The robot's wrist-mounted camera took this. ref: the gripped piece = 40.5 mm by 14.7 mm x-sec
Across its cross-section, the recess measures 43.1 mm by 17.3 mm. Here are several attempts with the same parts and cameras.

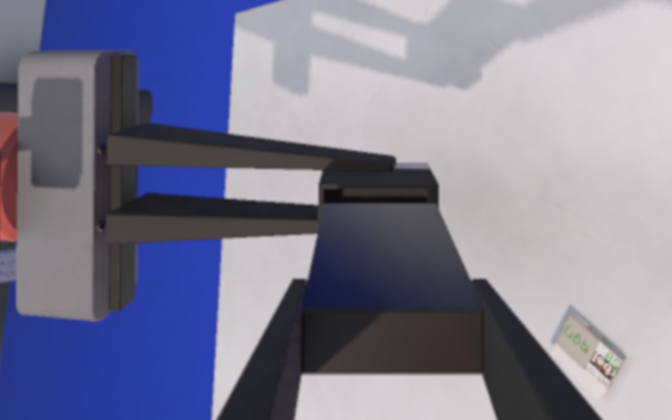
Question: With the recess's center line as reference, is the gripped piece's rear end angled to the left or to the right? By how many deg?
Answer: 0°
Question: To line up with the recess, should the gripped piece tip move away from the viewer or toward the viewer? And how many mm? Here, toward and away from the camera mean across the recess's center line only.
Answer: 0.0 mm
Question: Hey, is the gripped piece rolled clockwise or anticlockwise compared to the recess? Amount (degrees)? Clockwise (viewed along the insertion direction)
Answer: 0°
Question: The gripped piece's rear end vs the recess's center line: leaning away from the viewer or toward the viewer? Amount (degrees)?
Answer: 0°
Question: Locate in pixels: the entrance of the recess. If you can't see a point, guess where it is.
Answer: (378, 211)

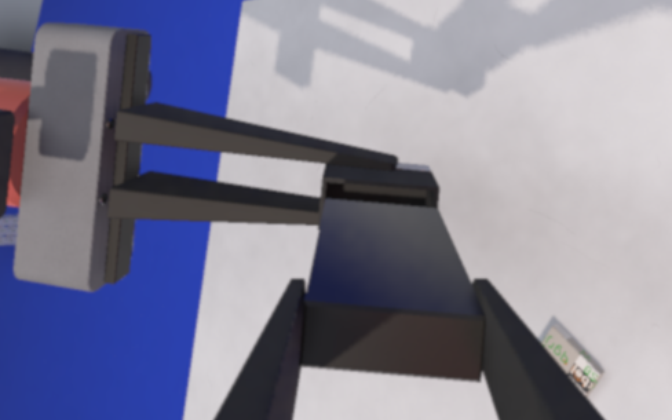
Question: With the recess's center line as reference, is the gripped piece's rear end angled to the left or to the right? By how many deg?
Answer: 0°
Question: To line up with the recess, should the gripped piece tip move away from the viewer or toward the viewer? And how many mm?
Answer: Away, 0.5 mm
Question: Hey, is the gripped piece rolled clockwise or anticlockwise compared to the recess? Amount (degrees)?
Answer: 0°
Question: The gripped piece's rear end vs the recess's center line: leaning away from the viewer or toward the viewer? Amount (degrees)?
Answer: 0°
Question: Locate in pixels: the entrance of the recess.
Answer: (378, 208)

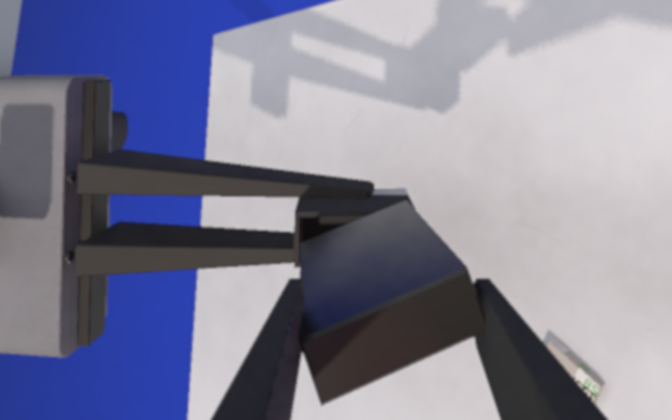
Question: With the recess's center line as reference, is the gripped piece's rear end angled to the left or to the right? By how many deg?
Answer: Right, 4°
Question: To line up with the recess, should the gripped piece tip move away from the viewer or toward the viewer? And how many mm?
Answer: Away, 3.5 mm
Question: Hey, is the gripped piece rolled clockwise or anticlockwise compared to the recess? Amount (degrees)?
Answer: Anticlockwise, 20°
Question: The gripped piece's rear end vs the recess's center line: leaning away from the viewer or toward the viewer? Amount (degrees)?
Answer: Toward, 3°
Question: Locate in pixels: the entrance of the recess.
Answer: (355, 239)

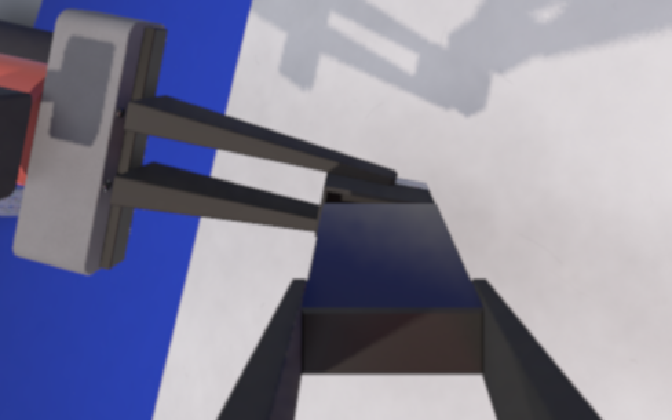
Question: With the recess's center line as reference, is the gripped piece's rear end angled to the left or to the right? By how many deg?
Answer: 0°
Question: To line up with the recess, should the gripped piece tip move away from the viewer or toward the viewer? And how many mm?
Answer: Away, 7.2 mm
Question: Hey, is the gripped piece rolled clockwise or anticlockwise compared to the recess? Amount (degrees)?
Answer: Anticlockwise, 10°
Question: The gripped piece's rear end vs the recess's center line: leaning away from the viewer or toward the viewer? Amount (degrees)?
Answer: 0°
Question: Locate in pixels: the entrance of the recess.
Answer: (375, 221)

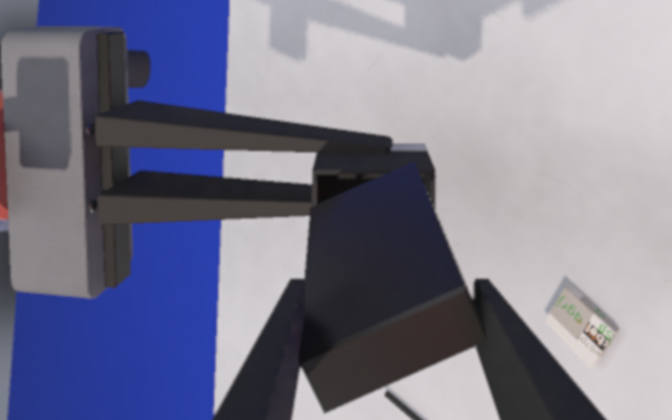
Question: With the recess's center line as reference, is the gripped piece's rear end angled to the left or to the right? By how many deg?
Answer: Right, 3°
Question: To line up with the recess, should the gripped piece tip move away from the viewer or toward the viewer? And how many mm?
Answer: Away, 2.1 mm
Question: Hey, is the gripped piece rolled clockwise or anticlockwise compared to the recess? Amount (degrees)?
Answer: Anticlockwise, 24°
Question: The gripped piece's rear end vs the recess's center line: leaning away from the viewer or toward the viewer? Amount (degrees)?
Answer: Away, 3°
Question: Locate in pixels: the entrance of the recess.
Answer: (373, 196)

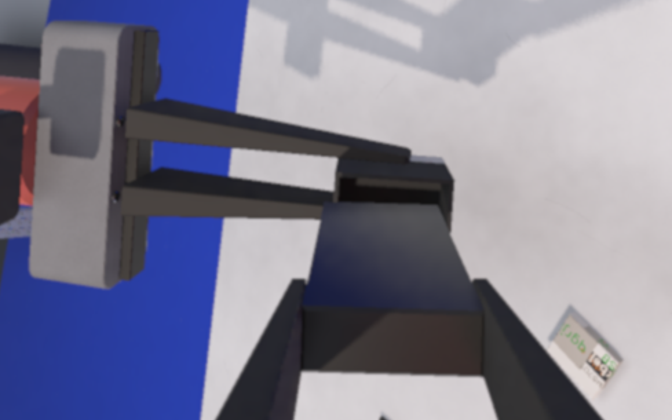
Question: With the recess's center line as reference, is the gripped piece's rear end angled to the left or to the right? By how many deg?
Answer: Right, 1°
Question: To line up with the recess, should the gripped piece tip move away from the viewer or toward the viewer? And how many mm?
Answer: Toward, 1.7 mm
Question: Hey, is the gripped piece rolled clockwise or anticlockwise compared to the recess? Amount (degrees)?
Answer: Anticlockwise, 2°
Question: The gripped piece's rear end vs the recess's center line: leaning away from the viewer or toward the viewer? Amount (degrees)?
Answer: Toward, 2°
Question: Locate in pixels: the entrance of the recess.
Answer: (393, 202)

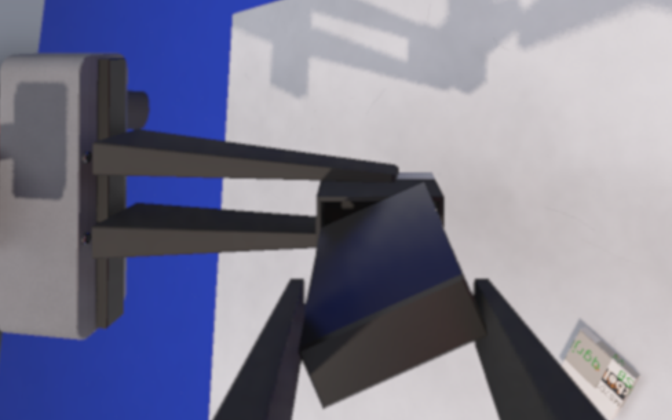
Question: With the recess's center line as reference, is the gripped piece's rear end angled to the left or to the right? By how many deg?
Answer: 0°
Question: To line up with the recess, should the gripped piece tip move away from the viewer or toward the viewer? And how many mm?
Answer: Away, 0.9 mm
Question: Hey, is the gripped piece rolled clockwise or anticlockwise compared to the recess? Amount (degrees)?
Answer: Anticlockwise, 24°
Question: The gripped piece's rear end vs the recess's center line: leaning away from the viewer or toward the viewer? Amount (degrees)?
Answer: 0°
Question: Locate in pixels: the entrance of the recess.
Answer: (380, 225)
